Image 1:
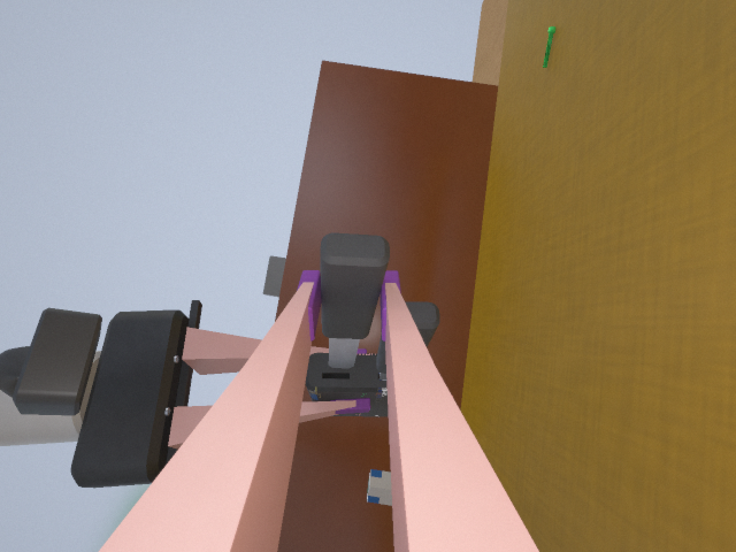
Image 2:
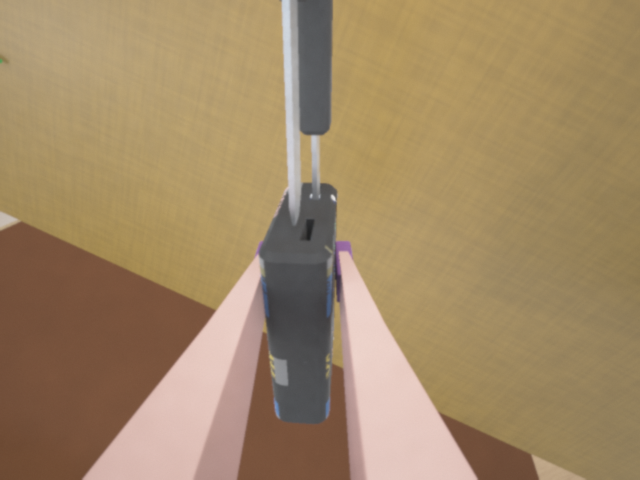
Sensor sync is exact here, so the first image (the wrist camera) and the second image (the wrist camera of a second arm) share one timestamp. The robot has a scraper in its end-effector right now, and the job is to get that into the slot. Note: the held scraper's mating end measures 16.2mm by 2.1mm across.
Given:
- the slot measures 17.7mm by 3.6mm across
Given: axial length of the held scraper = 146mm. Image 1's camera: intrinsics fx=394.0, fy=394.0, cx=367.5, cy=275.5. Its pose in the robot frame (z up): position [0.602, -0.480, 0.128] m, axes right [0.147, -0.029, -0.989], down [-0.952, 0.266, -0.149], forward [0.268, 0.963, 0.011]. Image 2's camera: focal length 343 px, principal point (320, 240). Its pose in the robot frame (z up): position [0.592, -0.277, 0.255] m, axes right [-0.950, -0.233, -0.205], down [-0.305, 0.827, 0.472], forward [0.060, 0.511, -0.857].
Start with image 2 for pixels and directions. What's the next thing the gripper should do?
Tilt the scraper's rear end 3 deg toward the viewer, pivoting on its tip. Shift the scraper 4.6 mm to the right and 3.7 mm toward the viewer. Then guide it straight in.
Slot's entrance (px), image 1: (336, 375)
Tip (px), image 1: (340, 367)
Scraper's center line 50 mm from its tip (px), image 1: (343, 342)
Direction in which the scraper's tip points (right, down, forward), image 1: [-0.09, 0.48, 0.87]
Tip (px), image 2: (295, 220)
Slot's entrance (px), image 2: (308, 228)
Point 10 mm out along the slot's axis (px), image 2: (307, 204)
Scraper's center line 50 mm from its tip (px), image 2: (292, 77)
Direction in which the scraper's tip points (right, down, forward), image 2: [-0.01, 0.89, 0.46]
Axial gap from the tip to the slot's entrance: 1.9 mm
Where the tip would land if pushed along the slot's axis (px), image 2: (296, 224)
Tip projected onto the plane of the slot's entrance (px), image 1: (340, 368)
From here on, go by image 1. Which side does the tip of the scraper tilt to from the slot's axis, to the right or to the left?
Left
